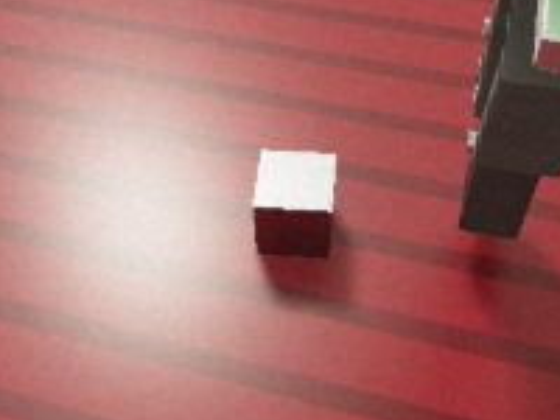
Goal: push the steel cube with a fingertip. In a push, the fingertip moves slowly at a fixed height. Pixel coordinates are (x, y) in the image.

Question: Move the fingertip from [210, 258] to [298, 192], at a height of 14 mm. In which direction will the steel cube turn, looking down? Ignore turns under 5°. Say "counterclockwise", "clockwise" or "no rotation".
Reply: clockwise
